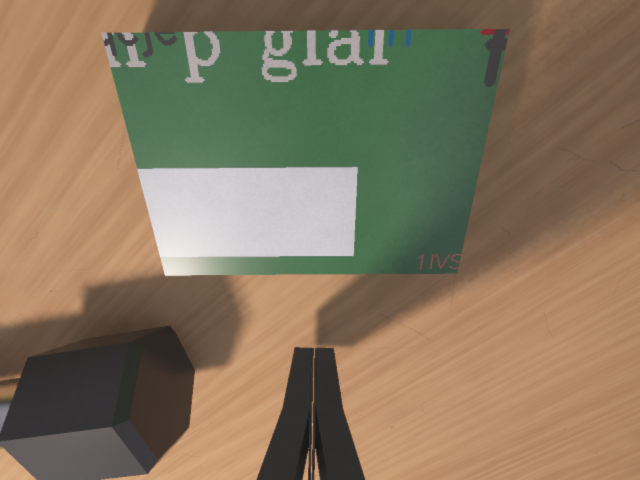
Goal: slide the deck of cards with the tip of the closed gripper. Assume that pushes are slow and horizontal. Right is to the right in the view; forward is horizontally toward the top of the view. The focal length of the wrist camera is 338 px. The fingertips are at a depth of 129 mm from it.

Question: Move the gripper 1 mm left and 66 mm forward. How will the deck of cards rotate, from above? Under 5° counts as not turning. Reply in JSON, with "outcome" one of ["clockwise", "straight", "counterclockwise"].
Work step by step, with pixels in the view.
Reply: The push goes from [313, 365] to [308, 204].
In the view, it goes mostly up.
The center of mass is at [309, 163].
The push's line passes through the center of mass.
Pushing up, through the center of mass, slides it with almost no turn.
Answer: {"outcome": "straight"}
